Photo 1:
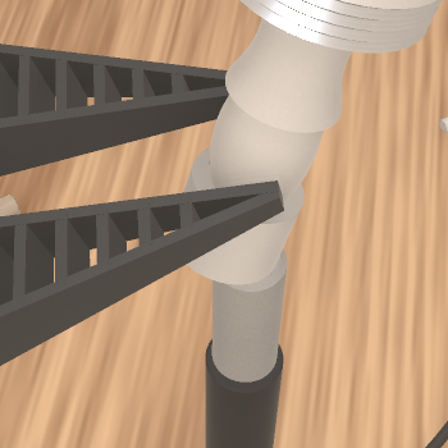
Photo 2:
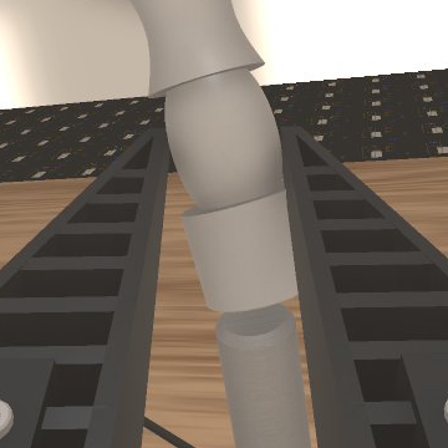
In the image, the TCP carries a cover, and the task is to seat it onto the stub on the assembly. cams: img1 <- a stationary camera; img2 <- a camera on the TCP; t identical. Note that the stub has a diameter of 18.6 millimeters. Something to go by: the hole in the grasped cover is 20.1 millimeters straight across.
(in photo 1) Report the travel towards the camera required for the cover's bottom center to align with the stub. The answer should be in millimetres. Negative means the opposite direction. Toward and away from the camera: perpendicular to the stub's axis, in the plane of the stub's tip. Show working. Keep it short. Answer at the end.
Photo 1: bottom at (223, 244), stub at (250, 256)
Photo 2: bottom at (267, 288), stub at (253, 316)
Let g be the gap along the axis, d the offset away from photo 1's camera, and s the offset to the right in photo 1
s ≈ -6.4 mm
In photo 1 it looks 2.5 mm out along the axis: 0.58 g + 0.81 d + 0.02 s = 2.5
In photo 2 it looks 5.4 mm out along the axis: 0.84 g + 0.08 d + 0.54 s = 5.4
Solving: g = 11.0 mm, d = -4.6 mm
So: -4.6
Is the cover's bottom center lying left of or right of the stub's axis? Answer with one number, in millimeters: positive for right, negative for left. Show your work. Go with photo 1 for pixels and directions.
Bottom at (223, 244), stub at (250, 256)
Gap along the axis ≈ 11.1 mm
Pushed straight on, it lands at (223, 270)
Its miss has a component of 26.1 px left
Scale that way ≈ 4.05 px/mm
Offset = 26.1 / 4.05 = 6.4 mm
So: -6.4
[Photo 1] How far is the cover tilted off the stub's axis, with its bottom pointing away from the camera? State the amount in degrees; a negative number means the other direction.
-10
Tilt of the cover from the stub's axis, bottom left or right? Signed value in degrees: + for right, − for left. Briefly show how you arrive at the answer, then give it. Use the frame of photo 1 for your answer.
Bottom at (223, 244)
50 mm back along its center line: (290, 75)
If it were straight, that would be at (227, 96)
The difference has a component of 63.3 px right
At about 4.99 px/mm, that's 63.3 / 4.99 = 12.7 mm
Its top leans asin(12.7 / 50) = 15° that way, so its bottom points left
So: -15
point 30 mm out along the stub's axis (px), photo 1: (254, 179)
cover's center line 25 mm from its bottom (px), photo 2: (234, 174)
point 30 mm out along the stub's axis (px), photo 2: (235, 195)
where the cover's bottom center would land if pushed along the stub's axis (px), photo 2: (273, 332)
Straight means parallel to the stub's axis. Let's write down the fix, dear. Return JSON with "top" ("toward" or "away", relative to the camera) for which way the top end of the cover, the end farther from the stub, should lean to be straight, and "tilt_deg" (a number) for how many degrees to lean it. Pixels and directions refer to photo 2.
{"top": "toward", "tilt_deg": 16}
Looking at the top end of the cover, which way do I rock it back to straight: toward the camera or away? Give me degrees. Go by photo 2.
Toward the camera, 16°
